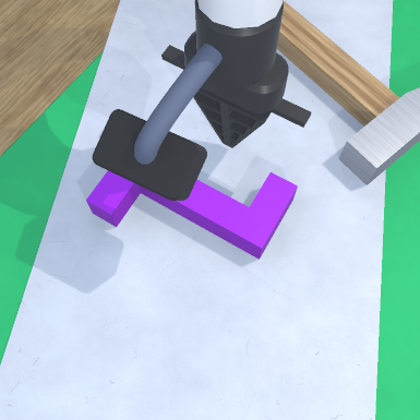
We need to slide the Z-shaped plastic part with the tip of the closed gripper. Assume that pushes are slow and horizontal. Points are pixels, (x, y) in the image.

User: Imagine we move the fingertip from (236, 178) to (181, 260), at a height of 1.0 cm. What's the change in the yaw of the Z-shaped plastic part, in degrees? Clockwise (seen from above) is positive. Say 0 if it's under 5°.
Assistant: 41
